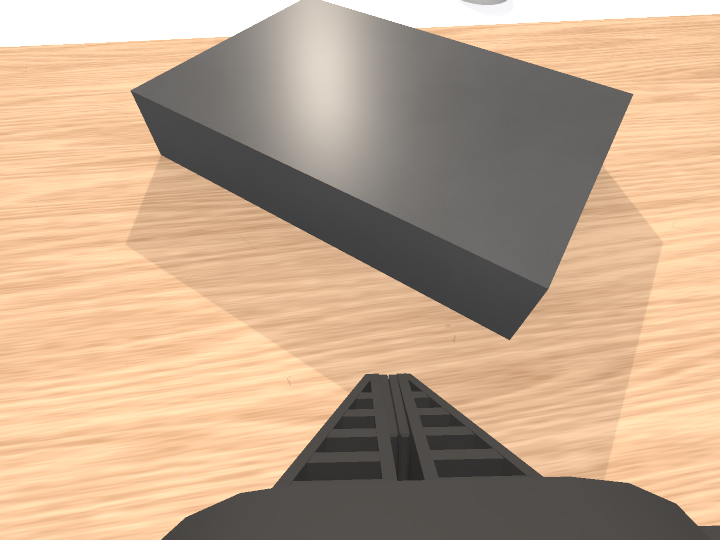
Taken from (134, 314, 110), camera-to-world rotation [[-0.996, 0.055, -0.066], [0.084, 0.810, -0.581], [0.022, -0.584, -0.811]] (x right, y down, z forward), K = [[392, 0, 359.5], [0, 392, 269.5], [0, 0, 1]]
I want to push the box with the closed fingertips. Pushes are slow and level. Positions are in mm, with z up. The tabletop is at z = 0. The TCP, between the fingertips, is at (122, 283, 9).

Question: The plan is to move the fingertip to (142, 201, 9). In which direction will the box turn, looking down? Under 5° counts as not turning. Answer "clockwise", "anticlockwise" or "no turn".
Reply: clockwise

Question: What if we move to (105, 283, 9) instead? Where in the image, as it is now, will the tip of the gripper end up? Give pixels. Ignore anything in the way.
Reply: (454, 391)

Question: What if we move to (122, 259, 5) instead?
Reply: (376, 321)

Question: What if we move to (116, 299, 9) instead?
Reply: (421, 462)

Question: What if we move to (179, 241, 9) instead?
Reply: (188, 275)
